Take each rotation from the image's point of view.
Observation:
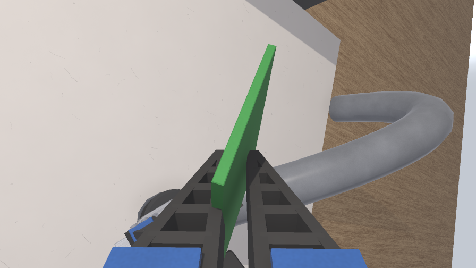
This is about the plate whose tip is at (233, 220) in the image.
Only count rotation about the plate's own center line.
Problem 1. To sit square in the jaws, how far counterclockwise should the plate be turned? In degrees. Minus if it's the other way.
+17
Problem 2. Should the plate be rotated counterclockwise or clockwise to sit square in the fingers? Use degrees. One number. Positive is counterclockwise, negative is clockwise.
+17
